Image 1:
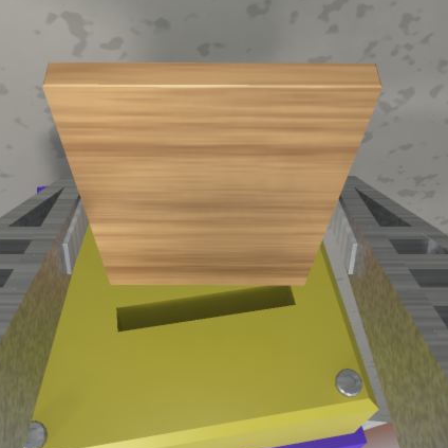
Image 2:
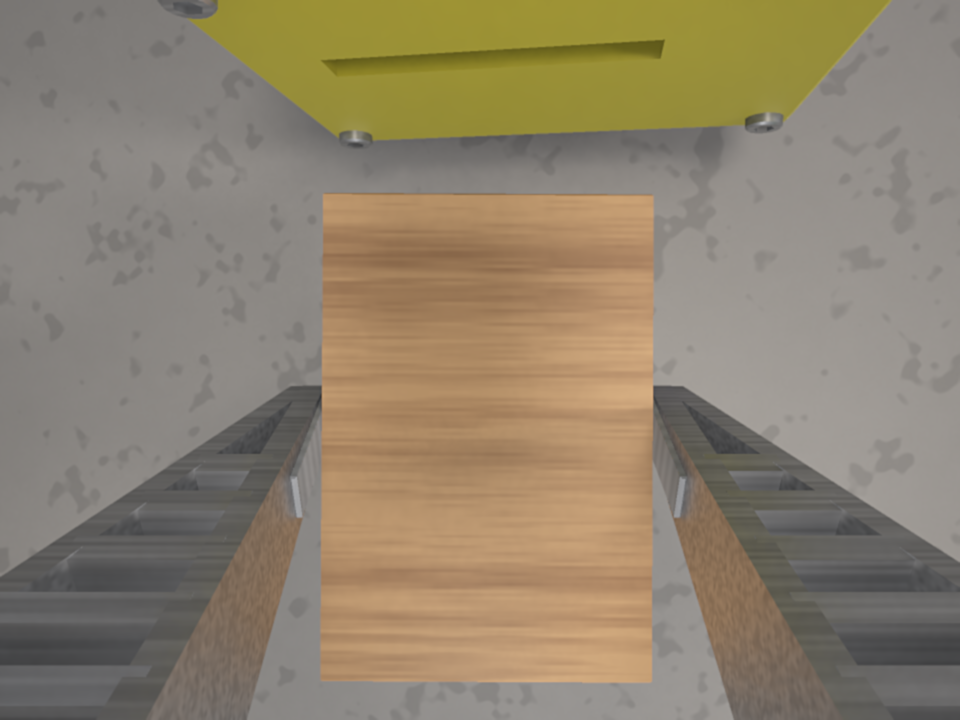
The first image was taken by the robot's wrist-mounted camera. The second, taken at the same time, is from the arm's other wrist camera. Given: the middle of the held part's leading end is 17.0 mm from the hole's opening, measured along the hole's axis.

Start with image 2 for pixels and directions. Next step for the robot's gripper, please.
Twist the held part 9° anticlockwise, as seen from its rear end. Then guide it straight in.
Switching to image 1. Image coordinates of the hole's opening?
(206, 306)
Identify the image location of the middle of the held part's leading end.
(207, 276)
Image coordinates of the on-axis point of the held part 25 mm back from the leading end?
(208, 216)
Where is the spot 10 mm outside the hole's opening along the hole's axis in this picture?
(206, 288)
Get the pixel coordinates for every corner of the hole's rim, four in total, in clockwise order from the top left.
(116, 307), (289, 282), (295, 304), (117, 332)
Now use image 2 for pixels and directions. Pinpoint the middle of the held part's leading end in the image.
(488, 197)
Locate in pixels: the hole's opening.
(489, 59)
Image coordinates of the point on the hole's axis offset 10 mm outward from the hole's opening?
(489, 141)
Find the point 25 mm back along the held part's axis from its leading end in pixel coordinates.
(487, 399)
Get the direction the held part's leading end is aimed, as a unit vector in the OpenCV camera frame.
[0.00, -1.00, 0.00]
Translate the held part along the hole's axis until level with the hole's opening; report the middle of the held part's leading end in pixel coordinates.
(488, 58)
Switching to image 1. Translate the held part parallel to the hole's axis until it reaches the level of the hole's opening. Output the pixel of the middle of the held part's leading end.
(206, 308)
